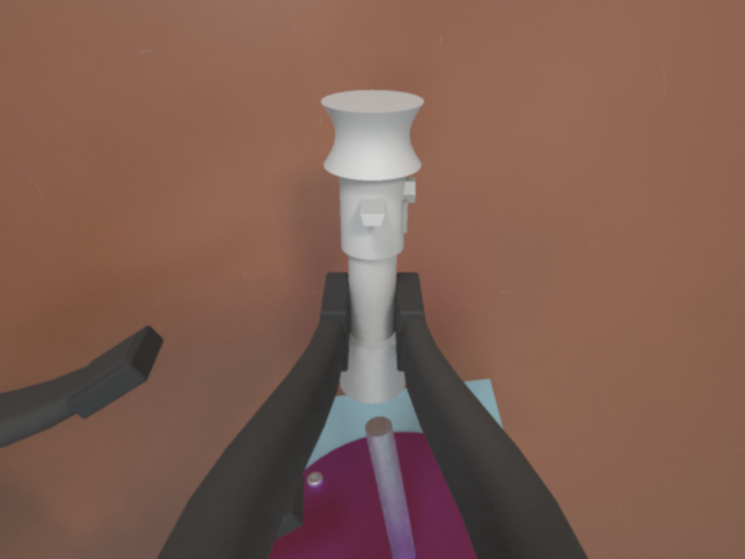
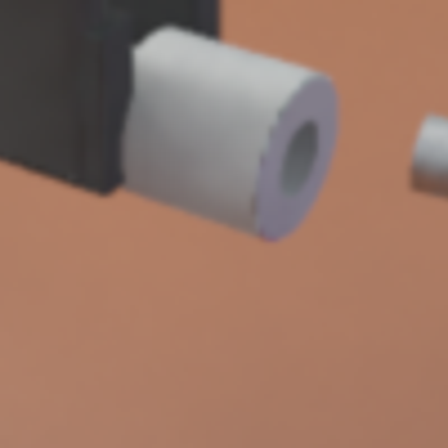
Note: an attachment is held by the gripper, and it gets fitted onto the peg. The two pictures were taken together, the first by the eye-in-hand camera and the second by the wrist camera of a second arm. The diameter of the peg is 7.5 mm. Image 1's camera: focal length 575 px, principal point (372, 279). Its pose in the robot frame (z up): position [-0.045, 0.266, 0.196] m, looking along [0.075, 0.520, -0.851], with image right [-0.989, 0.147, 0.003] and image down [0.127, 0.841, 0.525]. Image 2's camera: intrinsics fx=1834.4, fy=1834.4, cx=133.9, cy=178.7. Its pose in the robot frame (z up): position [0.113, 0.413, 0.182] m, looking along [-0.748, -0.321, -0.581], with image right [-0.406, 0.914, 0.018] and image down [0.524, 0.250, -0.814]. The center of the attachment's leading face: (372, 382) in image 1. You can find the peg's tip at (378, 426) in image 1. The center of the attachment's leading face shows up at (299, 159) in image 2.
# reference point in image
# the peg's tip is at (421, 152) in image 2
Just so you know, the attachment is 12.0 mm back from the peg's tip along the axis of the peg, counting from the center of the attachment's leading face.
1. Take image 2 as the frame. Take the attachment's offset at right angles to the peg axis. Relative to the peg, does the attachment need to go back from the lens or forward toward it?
Forward toward the lens, 2.7 mm.
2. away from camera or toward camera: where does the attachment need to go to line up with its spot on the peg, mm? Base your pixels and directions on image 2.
toward camera, 2.7 mm
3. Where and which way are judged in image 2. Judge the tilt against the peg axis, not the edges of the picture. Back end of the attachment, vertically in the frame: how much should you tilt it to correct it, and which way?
3°, down
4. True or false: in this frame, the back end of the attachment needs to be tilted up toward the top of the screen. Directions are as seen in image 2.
False
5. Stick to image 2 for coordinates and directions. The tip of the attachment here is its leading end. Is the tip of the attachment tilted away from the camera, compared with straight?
No
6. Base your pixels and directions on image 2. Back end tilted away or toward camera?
away
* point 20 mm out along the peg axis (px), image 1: (367, 370)
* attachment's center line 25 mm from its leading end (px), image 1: (372, 303)
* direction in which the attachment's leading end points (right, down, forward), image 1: [0.00, 0.87, 0.49]
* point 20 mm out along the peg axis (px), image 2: (225, 102)
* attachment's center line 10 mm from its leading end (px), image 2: (212, 130)
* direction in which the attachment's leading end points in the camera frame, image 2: [0.84, 0.29, -0.45]
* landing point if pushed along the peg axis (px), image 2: (416, 189)
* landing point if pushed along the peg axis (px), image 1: (378, 414)
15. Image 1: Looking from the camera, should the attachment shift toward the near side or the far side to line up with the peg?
Near side
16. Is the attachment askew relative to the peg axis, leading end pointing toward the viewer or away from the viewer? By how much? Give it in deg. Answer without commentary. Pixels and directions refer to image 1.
1° toward
